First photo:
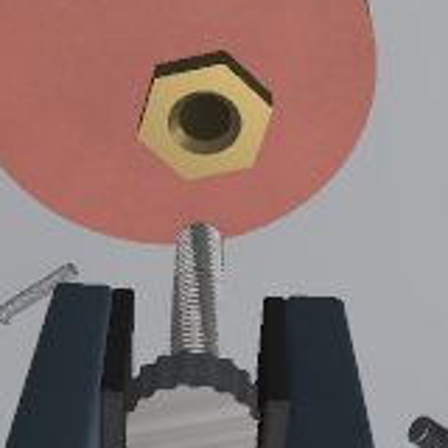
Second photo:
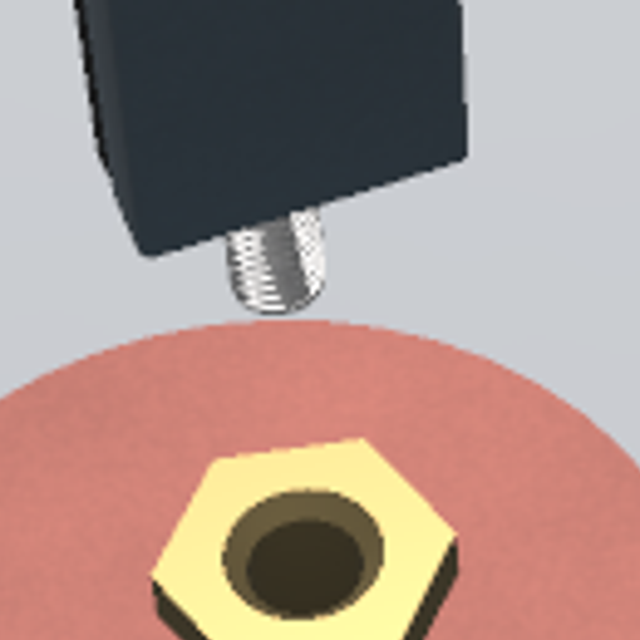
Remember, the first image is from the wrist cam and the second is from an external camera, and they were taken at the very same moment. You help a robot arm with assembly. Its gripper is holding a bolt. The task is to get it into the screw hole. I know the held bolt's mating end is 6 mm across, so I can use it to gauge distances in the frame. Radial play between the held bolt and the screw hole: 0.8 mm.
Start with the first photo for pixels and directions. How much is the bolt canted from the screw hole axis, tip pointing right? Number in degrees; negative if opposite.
0
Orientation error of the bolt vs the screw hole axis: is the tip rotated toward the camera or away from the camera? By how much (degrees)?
0°
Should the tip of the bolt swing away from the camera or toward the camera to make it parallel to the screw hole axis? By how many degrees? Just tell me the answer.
0°
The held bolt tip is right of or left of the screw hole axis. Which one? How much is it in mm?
Right, 0.1 mm
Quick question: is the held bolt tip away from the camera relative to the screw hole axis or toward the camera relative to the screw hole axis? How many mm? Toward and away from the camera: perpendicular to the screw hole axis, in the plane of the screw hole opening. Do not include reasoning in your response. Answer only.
Away, 0.6 mm
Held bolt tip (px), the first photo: (200, 241)
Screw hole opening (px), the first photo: (204, 123)
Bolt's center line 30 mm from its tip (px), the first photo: (192, 404)
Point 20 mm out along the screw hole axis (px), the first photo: (201, 201)
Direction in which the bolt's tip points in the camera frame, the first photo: [0.04, -0.54, 0.84]
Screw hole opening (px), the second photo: (303, 554)
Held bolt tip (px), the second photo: (278, 279)
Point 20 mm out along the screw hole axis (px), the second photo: (280, 364)
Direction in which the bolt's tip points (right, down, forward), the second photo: [-0.01, 0.65, 0.76]
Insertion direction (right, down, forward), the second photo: [-0.01, 0.65, 0.76]
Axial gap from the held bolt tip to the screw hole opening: 28.0 mm
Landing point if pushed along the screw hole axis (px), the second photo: (311, 550)
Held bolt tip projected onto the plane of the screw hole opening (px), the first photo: (205, 126)
